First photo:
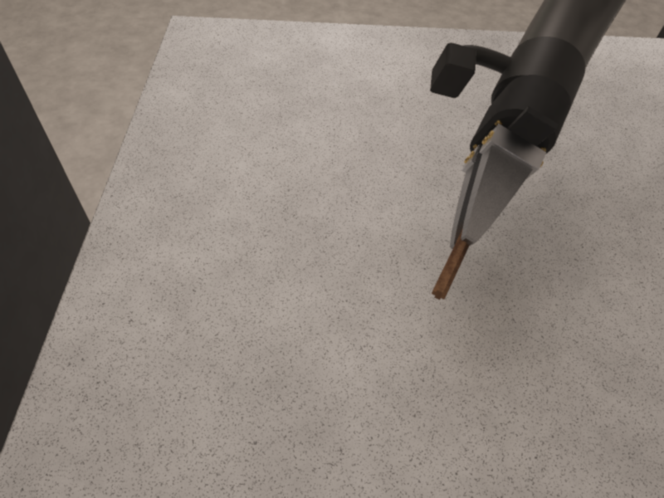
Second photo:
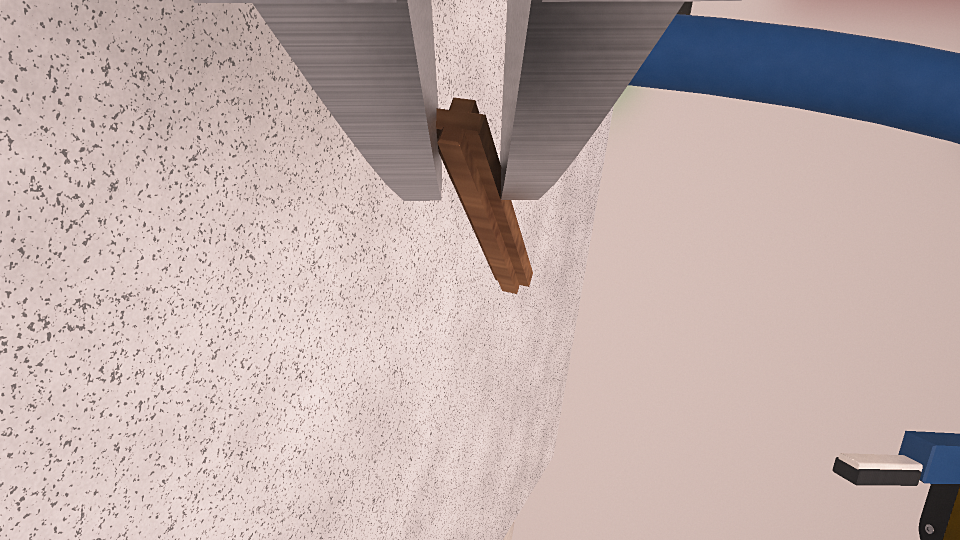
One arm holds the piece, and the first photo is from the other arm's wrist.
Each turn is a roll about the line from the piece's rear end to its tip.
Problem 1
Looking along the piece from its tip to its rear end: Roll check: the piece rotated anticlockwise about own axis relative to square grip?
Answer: Yes
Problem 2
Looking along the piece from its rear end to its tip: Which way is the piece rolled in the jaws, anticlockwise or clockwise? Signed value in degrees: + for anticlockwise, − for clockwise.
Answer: -17
